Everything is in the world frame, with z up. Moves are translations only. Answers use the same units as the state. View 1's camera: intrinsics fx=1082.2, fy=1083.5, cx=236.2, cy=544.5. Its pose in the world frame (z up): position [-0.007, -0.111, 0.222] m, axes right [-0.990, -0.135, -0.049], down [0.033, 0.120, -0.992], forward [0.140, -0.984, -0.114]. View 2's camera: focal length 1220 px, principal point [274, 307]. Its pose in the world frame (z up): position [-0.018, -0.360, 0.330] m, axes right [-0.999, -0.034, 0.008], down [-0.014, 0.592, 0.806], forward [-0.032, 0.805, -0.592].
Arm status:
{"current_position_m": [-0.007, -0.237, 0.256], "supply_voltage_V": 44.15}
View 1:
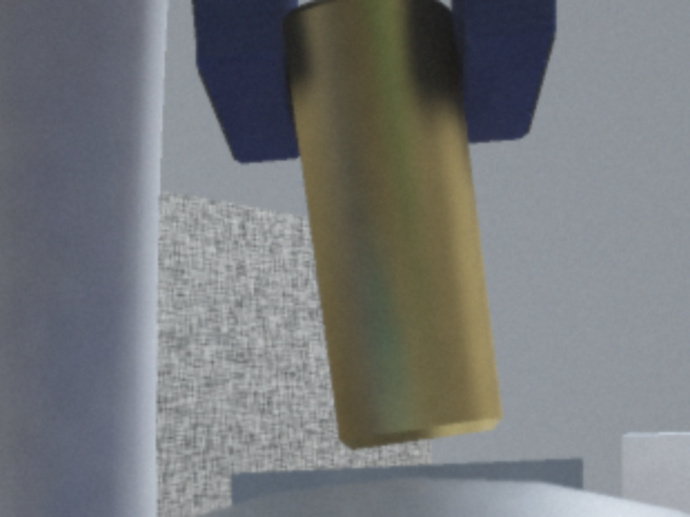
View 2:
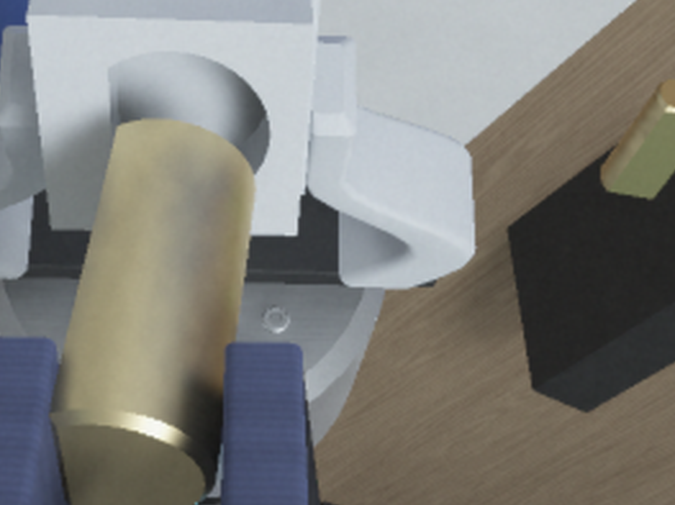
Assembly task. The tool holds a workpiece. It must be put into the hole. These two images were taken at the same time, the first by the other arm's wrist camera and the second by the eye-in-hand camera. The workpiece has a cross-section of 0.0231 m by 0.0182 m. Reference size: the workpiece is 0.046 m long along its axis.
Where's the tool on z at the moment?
0.256 m
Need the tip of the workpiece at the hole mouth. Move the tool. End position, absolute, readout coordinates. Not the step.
[-0.007, -0.240, 0.252]
